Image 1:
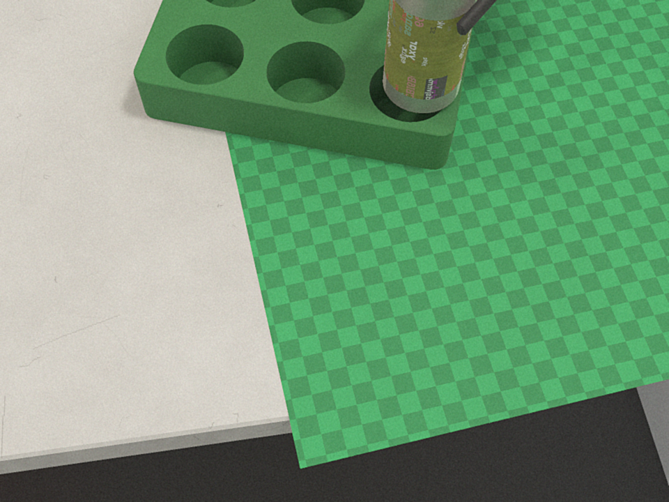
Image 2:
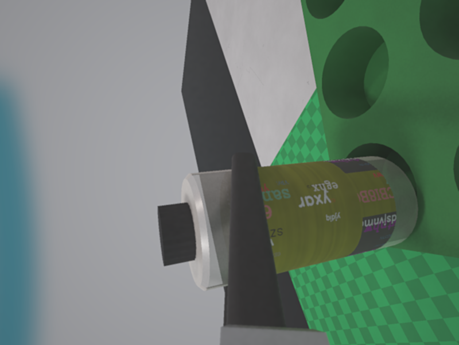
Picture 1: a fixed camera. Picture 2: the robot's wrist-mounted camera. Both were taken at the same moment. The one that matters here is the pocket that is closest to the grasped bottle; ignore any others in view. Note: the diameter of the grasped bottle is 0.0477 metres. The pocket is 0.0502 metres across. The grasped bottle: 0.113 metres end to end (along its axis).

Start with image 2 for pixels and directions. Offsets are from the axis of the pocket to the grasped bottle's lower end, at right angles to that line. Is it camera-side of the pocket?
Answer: Yes.

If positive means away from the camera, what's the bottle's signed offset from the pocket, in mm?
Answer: -3.1 mm

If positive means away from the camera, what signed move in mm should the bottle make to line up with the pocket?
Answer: +3.1 mm

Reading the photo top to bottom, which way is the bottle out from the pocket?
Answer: Toward the bottom
